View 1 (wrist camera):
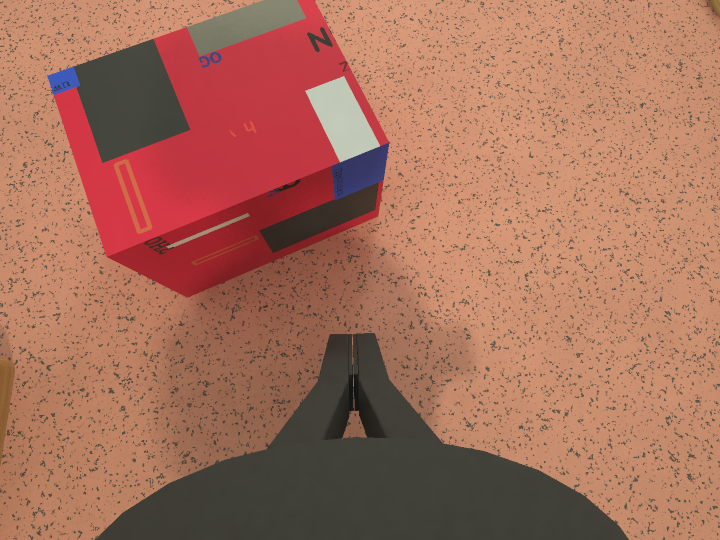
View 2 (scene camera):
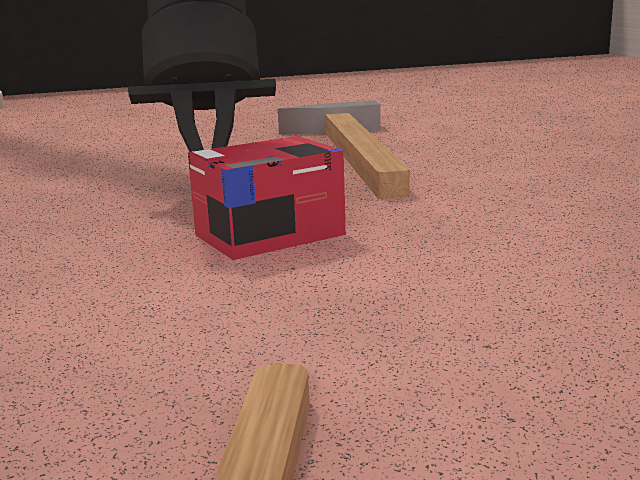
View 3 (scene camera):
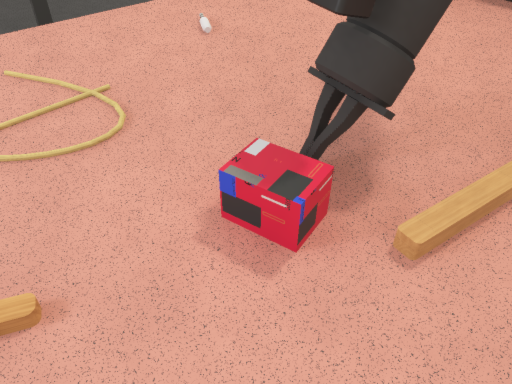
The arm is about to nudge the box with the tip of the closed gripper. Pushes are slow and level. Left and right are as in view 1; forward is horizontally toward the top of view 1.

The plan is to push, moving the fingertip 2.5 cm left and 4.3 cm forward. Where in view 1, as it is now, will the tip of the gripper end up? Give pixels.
(273, 213)

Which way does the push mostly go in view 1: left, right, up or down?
up

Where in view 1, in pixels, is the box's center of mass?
(240, 158)

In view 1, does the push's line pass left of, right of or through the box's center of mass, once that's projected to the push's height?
Through it

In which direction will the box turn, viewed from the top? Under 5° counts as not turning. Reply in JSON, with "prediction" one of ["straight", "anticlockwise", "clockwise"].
{"prediction": "straight"}
